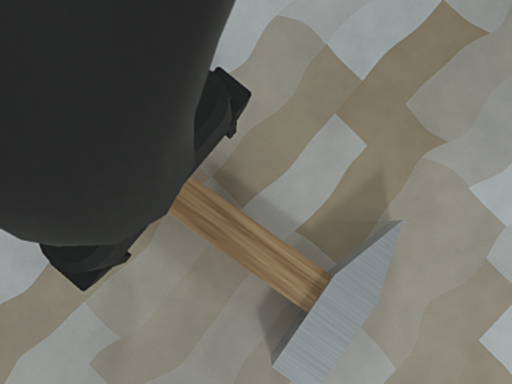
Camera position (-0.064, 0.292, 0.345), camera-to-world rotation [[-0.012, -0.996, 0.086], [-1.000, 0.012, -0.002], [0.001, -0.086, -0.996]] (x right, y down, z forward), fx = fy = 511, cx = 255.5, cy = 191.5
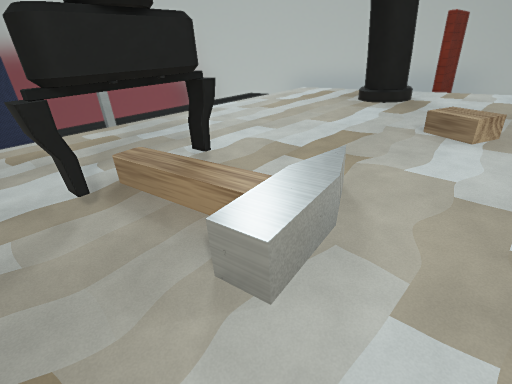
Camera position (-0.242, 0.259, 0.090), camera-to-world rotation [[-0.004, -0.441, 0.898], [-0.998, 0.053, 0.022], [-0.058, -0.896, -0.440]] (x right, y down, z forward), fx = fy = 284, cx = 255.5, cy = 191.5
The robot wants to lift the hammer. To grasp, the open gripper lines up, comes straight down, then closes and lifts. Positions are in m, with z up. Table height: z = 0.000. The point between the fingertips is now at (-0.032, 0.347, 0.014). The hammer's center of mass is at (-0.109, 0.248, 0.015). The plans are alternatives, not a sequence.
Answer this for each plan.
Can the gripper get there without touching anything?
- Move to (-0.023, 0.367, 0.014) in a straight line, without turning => Yes
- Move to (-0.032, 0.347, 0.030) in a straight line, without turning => Yes
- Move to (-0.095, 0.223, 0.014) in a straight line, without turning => No
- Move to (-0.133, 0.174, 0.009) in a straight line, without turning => No
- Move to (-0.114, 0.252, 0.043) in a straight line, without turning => Yes
